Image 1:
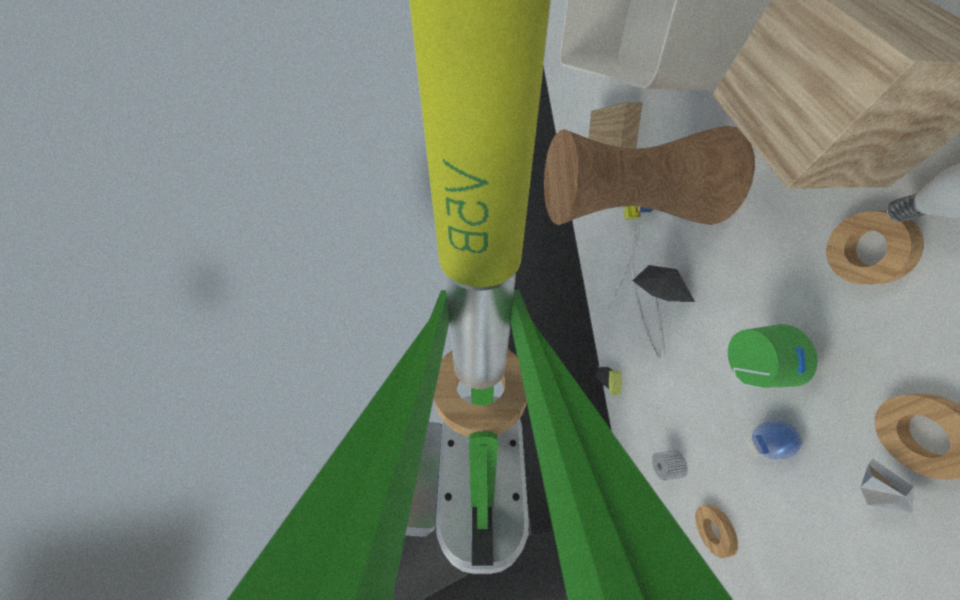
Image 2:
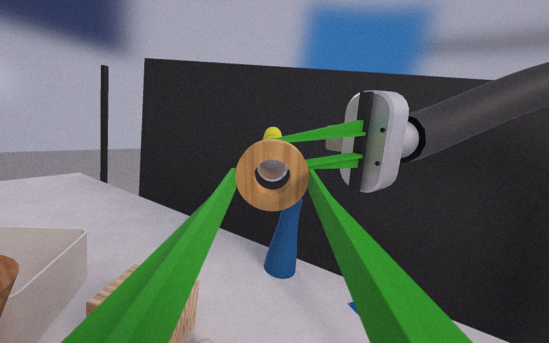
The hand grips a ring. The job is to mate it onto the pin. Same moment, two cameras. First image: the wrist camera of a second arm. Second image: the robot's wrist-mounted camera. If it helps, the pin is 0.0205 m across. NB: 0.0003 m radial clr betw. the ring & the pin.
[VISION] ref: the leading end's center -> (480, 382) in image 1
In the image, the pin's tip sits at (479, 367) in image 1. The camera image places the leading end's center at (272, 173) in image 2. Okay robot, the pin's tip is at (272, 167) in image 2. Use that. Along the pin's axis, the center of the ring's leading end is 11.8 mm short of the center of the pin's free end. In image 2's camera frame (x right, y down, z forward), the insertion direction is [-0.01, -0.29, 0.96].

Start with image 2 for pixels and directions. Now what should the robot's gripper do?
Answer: It's lined up and straight, so guide it straight on.
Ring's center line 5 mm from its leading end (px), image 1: (480, 387)
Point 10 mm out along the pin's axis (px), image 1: (479, 379)
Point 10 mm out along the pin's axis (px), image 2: (272, 172)
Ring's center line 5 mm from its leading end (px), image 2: (272, 175)
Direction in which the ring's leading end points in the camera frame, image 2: [0.00, -0.29, 0.96]
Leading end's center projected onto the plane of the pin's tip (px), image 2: (272, 167)
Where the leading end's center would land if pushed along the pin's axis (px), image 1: (480, 367)
